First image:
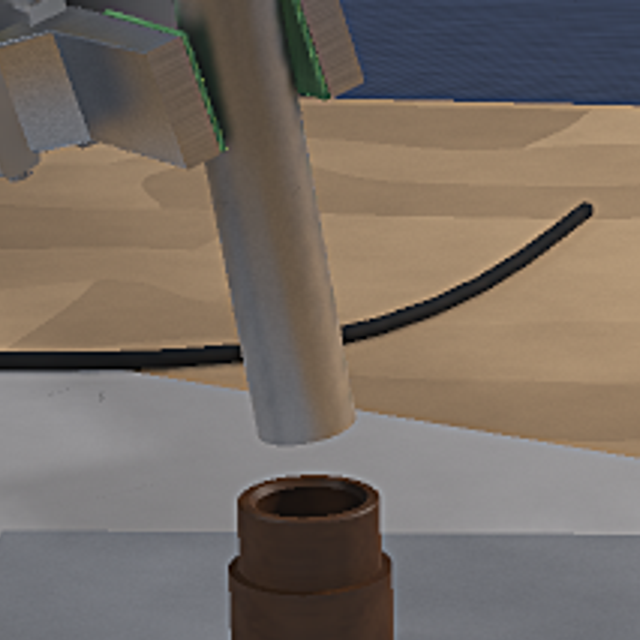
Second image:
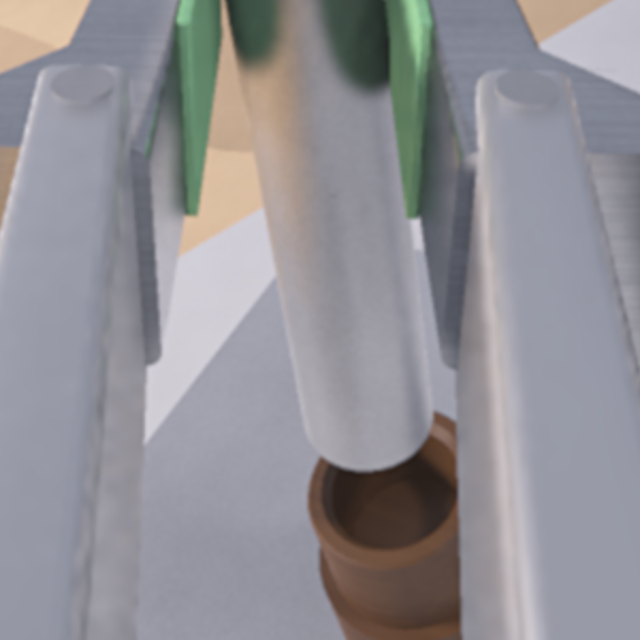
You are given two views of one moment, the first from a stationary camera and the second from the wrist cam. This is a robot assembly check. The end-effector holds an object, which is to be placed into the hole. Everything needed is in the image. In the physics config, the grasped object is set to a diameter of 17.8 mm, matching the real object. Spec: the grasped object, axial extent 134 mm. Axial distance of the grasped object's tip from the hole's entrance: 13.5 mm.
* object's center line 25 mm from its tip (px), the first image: (282, 293)
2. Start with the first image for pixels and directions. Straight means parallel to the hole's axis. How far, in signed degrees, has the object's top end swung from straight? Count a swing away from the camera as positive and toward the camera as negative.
-2.9°
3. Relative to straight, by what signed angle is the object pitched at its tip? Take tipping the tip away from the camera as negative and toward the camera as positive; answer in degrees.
-2.9°
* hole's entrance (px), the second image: (393, 480)
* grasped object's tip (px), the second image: (368, 413)
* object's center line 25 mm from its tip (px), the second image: (347, 275)
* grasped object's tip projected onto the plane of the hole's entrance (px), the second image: (392, 480)
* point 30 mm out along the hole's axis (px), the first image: (303, 336)
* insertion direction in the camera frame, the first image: [0.05, 0.92, 0.40]
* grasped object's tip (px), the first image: (306, 425)
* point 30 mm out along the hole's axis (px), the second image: (335, 325)
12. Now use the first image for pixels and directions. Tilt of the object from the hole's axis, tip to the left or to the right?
right
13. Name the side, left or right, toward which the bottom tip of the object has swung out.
right
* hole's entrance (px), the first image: (308, 497)
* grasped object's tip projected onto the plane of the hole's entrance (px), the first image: (308, 497)
